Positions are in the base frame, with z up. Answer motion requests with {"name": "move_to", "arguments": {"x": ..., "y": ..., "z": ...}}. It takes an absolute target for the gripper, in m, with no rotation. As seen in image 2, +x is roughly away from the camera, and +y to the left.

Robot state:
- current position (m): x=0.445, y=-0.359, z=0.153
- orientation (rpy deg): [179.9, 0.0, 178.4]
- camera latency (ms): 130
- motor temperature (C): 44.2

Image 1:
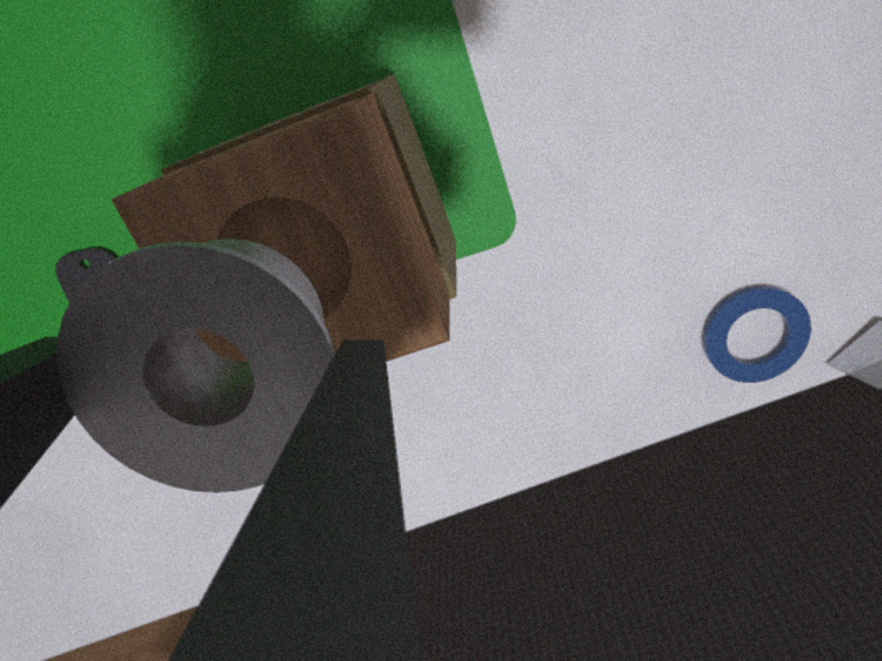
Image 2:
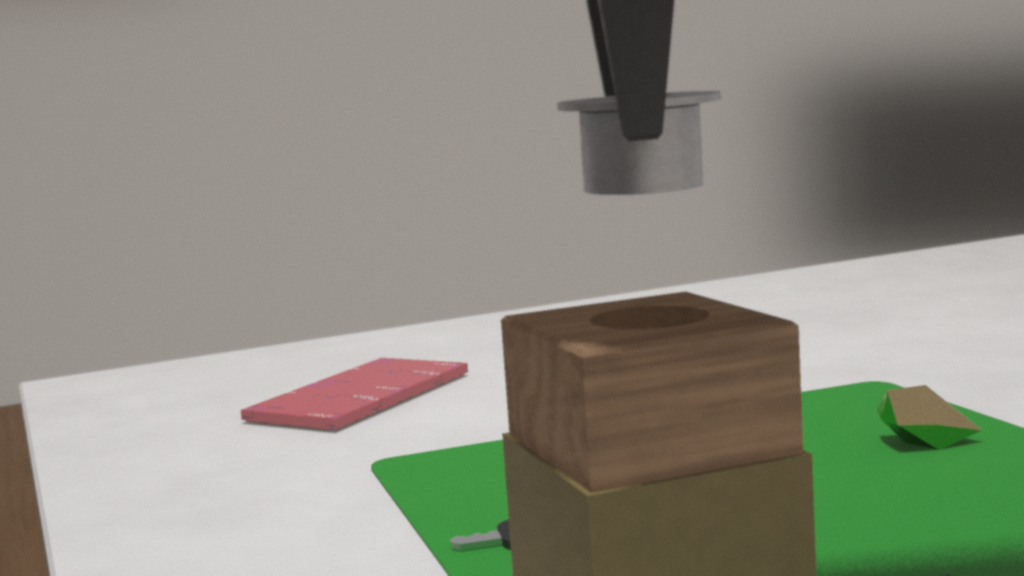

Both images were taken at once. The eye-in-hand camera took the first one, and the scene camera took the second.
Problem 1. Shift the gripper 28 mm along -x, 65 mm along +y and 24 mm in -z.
{"name": "move_to", "arguments": {"x": 0.417, "y": -0.294, "z": 0.129}}
